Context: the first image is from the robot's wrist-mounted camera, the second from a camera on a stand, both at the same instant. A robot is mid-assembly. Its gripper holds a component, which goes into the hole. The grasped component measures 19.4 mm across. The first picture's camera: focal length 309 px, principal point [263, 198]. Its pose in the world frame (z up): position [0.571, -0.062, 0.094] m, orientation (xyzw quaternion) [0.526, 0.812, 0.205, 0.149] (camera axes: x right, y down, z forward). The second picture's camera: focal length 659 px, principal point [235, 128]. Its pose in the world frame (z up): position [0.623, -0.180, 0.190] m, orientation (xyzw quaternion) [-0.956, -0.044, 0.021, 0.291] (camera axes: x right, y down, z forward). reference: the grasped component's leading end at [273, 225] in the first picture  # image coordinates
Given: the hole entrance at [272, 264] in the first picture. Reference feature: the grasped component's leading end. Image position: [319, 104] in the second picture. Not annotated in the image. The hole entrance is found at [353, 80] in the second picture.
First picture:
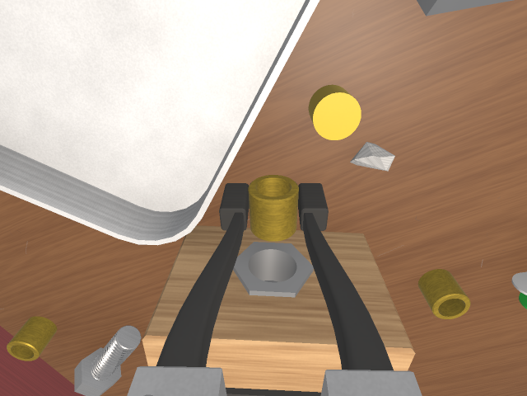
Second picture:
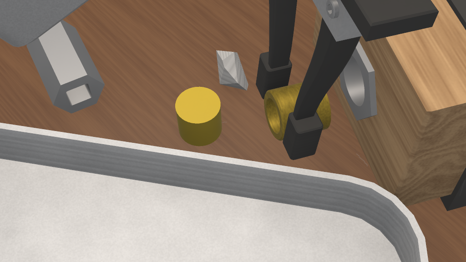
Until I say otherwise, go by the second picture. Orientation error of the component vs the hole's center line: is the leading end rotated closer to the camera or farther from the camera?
farther
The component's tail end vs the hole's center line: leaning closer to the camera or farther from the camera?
closer
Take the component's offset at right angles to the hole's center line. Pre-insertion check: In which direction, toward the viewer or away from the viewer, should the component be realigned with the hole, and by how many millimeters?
Toward the viewer, 8 mm
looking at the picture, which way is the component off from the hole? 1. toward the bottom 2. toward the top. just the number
1
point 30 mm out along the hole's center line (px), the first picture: [277, 200]
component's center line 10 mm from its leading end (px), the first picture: [273, 206]
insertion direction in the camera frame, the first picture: [-0.04, 0.87, 0.49]
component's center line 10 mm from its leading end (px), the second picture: [295, 110]
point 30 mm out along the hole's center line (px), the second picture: [276, 98]
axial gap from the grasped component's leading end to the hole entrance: 12 mm
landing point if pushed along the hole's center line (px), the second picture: [350, 96]
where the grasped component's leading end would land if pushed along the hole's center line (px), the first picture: [271, 249]
